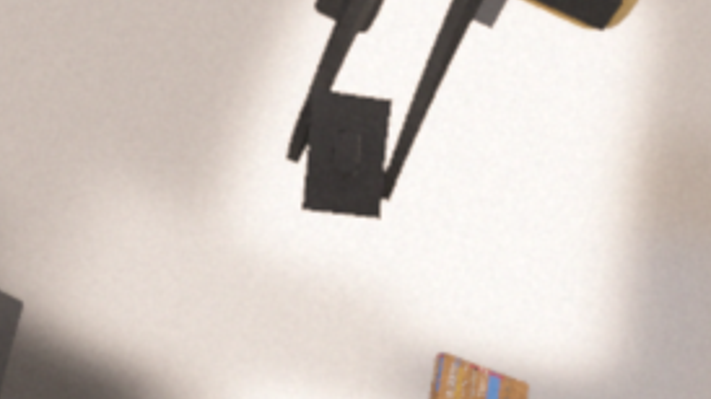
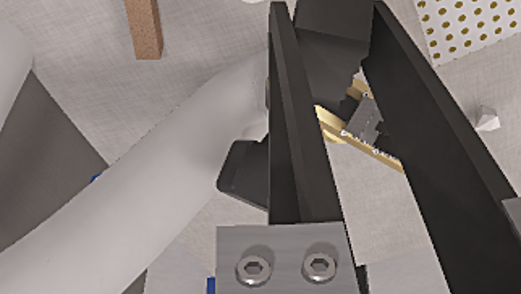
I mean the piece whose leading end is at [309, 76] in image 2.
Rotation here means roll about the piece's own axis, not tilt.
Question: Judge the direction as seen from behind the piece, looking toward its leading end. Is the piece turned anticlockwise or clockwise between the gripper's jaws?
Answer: clockwise
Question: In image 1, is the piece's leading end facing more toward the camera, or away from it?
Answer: toward
